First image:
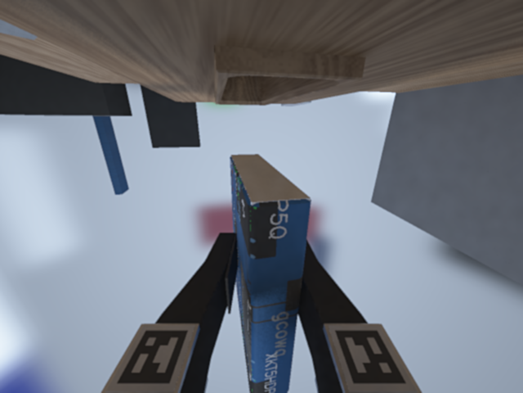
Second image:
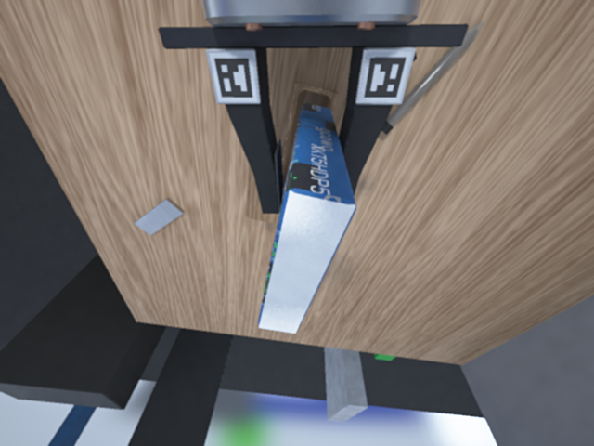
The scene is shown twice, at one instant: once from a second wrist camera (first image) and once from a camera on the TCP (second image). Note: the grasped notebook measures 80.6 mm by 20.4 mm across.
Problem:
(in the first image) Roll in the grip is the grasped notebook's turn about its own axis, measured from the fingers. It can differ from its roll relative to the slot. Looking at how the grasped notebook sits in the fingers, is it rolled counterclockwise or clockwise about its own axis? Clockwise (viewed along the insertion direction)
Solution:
Clockwise
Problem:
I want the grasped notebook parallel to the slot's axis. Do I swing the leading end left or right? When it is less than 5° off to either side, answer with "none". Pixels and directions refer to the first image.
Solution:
none
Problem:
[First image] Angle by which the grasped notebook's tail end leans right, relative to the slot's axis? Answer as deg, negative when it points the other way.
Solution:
-1
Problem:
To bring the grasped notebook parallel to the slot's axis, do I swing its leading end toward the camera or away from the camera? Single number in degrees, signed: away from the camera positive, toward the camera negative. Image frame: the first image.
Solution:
0
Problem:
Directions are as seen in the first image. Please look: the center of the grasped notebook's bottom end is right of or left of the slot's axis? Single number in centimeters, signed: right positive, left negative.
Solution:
0.1
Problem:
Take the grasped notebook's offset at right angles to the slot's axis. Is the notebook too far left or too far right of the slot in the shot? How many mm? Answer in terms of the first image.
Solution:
Right, 1 mm
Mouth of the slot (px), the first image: (254, 97)
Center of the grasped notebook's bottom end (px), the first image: (256, 168)
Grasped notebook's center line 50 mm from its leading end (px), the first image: (256, 254)
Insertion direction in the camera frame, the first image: [0.00, -0.93, -0.37]
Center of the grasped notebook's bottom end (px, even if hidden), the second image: (303, 163)
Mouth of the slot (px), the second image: (303, 149)
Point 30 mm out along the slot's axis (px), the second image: (302, 164)
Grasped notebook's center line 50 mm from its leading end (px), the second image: (300, 200)
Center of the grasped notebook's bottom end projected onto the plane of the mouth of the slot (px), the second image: (304, 148)
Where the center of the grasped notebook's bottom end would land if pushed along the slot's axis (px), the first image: (256, 97)
